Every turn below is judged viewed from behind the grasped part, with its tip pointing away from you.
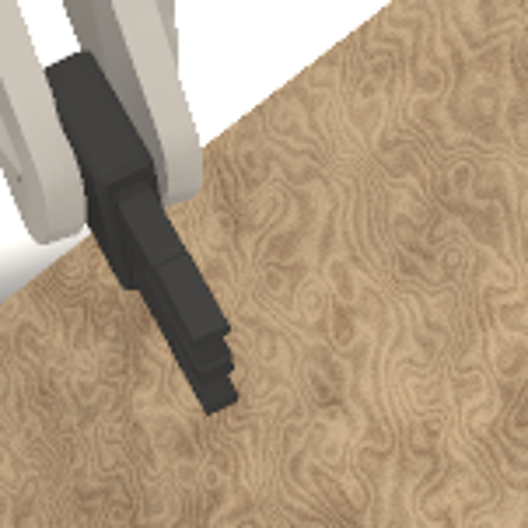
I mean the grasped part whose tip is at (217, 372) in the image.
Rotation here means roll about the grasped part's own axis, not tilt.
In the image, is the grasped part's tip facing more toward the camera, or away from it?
Toward

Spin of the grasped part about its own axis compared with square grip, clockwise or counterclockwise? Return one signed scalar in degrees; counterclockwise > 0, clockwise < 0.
-14
